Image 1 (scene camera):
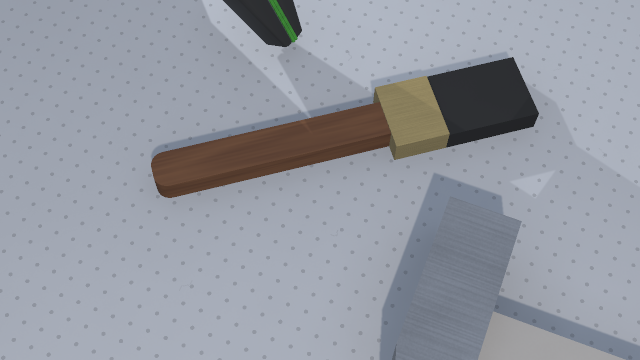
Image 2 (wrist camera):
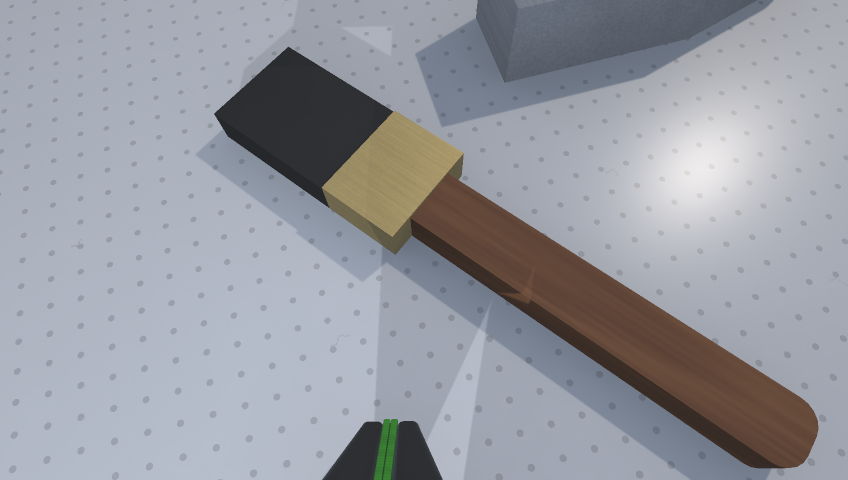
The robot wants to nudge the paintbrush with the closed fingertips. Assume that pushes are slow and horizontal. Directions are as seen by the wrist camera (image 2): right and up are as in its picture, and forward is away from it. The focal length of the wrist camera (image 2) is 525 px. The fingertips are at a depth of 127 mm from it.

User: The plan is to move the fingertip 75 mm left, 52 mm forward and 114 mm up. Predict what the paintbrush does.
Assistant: It slides along with almost no turn.
